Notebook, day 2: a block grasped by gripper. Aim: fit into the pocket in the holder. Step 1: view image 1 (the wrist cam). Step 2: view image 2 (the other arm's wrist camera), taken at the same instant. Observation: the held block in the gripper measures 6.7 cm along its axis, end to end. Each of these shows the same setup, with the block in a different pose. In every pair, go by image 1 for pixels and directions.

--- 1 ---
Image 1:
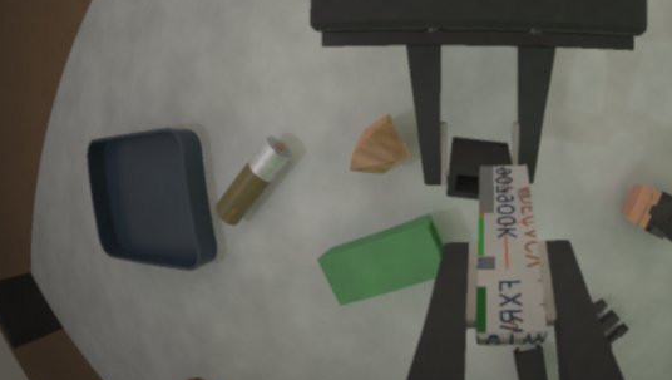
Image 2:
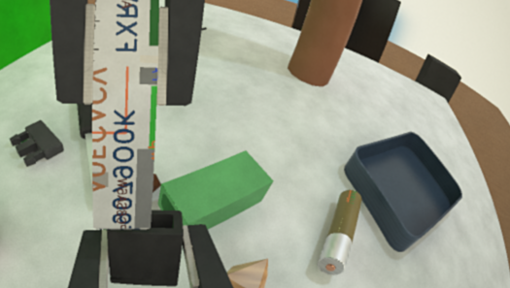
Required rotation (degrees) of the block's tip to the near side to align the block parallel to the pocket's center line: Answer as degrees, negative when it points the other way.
-6
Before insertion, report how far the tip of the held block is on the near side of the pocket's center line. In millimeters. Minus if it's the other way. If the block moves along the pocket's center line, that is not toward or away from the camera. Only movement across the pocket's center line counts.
+9
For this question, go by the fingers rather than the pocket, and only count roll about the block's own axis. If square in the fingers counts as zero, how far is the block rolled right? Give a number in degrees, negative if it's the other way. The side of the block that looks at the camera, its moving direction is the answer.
0
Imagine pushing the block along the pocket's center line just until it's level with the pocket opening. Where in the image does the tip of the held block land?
[502, 163]

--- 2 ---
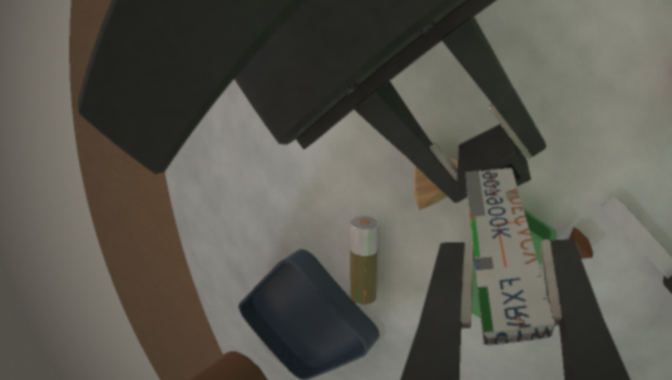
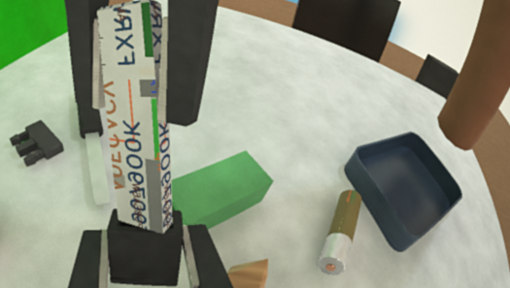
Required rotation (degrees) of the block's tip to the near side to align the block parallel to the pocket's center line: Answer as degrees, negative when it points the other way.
+2
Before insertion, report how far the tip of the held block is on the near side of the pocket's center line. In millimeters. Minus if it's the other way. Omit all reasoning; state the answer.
+4
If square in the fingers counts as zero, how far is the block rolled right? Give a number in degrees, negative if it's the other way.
0
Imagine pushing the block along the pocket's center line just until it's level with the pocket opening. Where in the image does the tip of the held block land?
[488, 172]

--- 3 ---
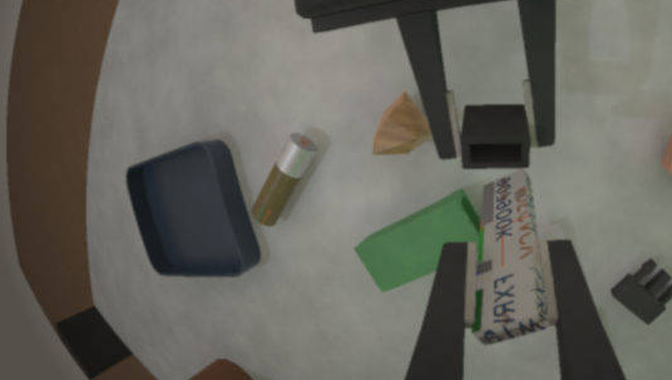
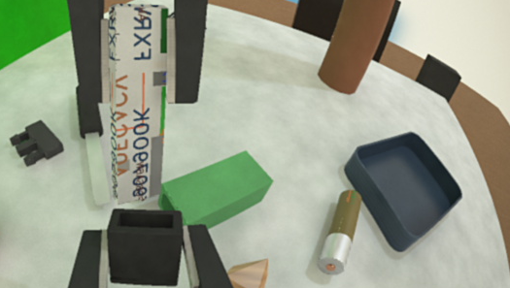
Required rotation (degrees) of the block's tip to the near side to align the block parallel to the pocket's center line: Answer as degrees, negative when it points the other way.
+6
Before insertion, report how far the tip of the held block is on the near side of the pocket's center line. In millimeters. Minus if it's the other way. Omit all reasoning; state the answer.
-11
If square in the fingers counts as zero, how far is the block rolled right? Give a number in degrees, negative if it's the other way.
-27
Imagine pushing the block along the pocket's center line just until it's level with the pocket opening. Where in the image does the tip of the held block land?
[506, 176]

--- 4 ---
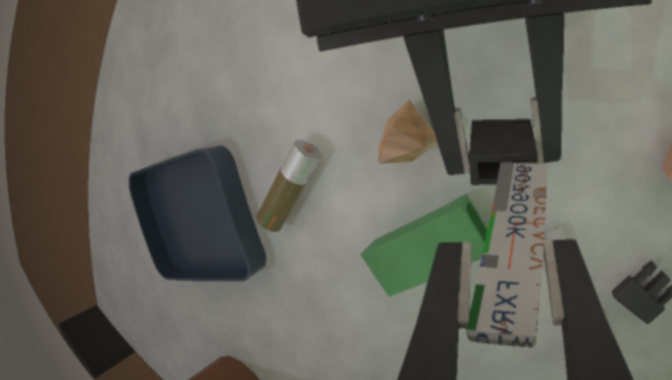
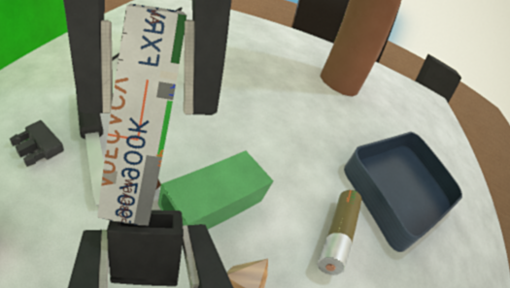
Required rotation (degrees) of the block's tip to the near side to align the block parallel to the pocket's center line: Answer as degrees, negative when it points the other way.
-1
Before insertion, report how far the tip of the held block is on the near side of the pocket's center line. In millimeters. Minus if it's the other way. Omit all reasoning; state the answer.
+2
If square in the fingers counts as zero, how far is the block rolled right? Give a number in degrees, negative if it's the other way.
-2
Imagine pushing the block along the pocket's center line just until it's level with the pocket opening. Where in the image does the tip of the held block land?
[524, 165]

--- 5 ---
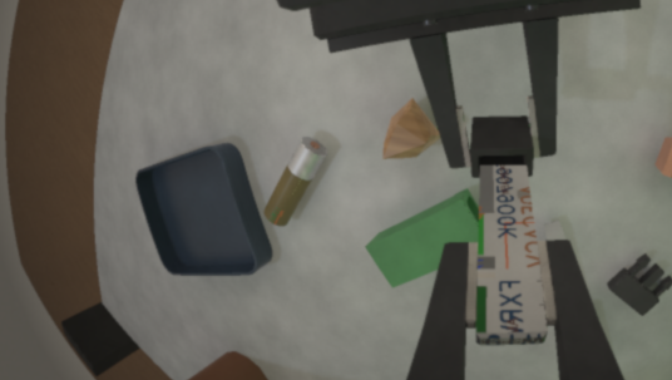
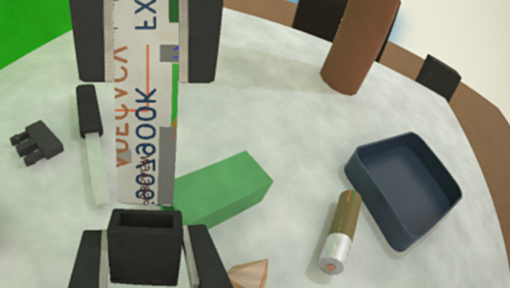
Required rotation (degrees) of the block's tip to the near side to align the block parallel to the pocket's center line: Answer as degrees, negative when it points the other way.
0
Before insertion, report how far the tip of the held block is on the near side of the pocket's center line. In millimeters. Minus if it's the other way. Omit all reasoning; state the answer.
+5
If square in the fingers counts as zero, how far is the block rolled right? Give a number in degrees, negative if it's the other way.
+1
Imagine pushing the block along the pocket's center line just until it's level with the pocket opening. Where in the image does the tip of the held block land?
[502, 153]

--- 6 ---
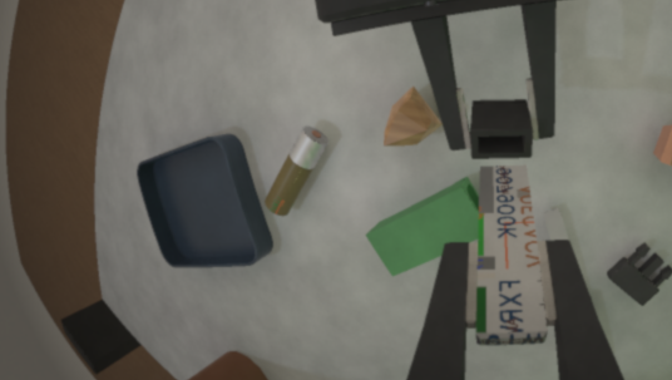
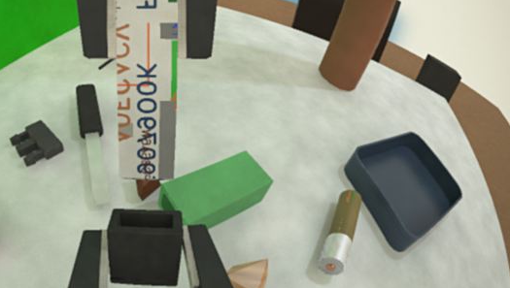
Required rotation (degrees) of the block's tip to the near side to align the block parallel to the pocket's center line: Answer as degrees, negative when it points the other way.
0
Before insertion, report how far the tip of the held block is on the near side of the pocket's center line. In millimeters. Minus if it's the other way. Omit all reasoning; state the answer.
0
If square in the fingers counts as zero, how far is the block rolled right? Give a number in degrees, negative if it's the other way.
0
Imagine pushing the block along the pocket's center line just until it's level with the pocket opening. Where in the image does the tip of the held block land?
[501, 144]
